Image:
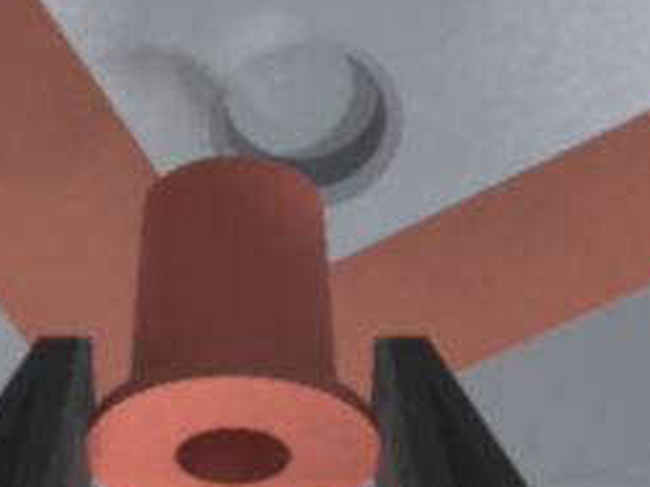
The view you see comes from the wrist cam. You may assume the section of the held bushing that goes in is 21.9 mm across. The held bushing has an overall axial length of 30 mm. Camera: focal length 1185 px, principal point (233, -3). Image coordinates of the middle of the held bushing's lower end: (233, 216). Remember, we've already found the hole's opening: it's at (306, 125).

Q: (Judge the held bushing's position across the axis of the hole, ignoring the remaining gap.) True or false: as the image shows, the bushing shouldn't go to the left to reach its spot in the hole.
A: True
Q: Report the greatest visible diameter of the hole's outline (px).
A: 165
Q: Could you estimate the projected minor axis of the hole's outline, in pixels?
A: 147
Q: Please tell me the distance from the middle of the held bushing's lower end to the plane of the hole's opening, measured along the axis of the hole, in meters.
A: 0.0211
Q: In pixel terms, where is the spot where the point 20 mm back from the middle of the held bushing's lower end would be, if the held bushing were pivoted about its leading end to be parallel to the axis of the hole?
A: (233, 318)
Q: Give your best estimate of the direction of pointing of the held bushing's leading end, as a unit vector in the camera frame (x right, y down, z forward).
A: [0.00, -0.66, 0.75]
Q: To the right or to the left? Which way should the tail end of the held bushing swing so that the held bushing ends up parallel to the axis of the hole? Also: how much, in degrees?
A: 1.4 degrees right
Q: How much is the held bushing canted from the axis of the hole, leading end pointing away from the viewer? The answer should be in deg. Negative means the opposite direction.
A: -20.1
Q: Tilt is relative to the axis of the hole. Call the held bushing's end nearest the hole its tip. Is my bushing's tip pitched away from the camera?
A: No.
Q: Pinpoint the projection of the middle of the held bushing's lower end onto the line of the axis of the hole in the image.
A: (316, 206)
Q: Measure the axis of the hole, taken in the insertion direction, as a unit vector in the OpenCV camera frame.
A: [0.00, -0.36, 0.93]
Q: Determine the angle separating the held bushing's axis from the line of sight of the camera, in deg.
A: 51.5
